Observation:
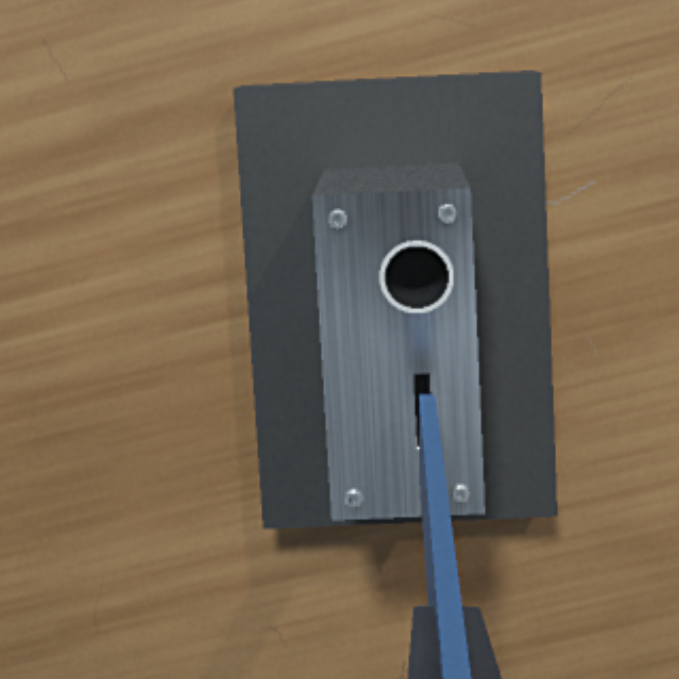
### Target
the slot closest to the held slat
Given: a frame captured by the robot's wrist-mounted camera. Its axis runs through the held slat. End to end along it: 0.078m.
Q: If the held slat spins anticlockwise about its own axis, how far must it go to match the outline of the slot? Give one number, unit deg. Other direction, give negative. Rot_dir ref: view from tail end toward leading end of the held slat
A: 3

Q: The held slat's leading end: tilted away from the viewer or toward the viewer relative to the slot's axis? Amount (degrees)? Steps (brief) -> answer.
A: If it were straight, the held slat would be seen about 28° from end-on
It's seen about 28° from end-on
Its tail end leans 28 - 28 = 0°
=> 0°
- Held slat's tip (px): [426, 432]
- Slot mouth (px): [423, 411]
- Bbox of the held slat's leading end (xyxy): [418, 394, 434, 471]
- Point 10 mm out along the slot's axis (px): [425, 433]
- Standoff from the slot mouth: 11.3 mm
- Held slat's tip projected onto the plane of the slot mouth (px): [424, 407]
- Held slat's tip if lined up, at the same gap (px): [425, 436]
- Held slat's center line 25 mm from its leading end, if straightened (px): [432, 501]
